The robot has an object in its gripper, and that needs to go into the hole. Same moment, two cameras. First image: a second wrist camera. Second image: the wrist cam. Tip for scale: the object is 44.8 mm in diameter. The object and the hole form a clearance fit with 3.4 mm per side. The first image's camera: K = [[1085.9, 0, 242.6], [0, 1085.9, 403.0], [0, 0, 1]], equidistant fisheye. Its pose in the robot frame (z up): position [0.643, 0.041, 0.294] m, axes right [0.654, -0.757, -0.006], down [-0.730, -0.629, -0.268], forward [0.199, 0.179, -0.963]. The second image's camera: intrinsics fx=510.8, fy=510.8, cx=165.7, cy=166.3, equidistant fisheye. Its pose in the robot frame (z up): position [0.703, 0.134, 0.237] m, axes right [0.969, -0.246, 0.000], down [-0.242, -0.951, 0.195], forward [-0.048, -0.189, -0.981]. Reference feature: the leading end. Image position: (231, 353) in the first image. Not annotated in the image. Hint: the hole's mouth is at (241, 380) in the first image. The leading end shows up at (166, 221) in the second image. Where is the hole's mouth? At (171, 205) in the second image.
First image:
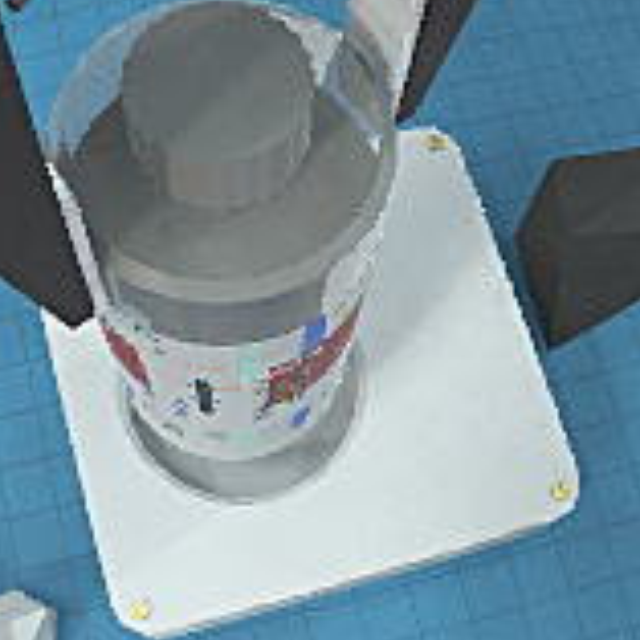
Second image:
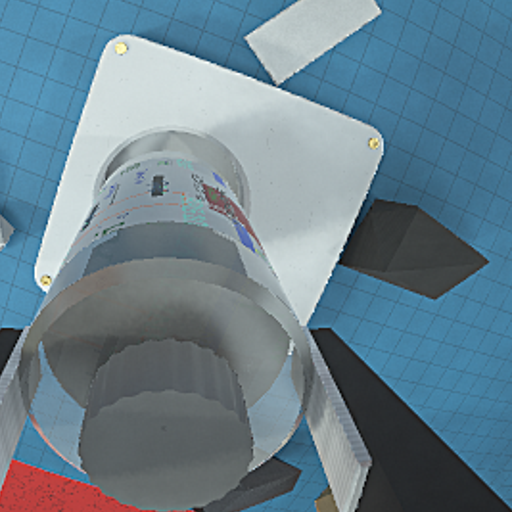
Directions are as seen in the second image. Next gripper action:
It's lined up and straight, so push it straight in.
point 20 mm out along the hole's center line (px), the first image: (240, 351)
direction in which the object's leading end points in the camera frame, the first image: [0.01, 0.27, 0.96]
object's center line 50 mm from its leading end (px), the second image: (166, 290)
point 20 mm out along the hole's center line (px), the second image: (172, 222)
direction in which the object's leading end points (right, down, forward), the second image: [0.00, -0.20, 0.98]
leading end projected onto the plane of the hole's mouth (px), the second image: (166, 203)
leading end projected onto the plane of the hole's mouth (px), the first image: (233, 382)
